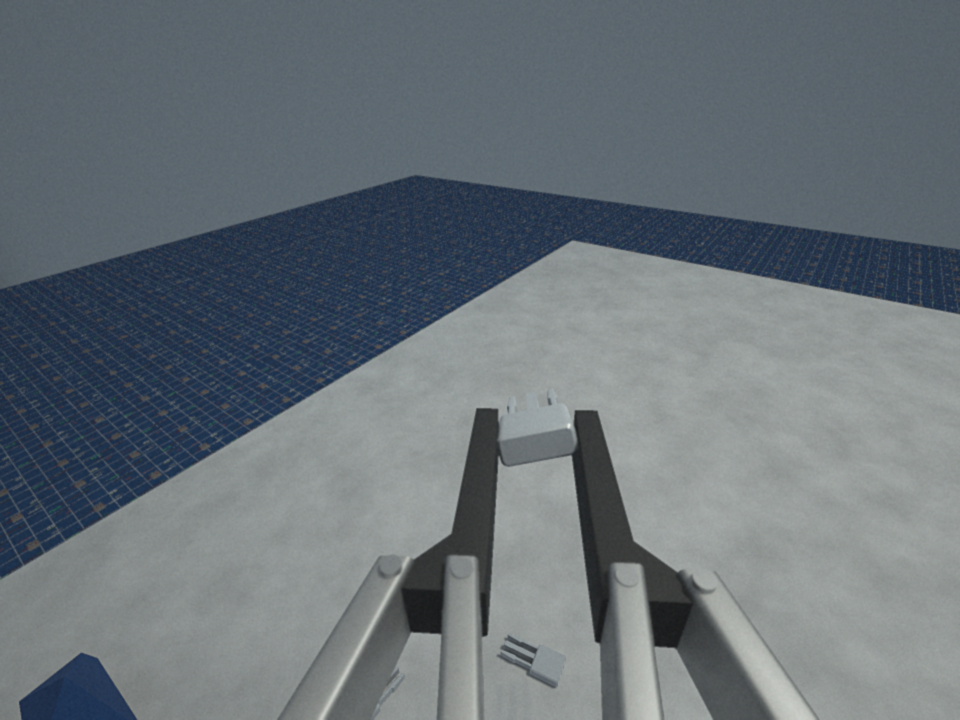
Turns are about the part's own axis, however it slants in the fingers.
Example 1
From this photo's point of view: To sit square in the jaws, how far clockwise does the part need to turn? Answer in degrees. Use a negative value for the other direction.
13

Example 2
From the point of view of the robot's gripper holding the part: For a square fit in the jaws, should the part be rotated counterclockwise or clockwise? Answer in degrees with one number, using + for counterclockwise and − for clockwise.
-13
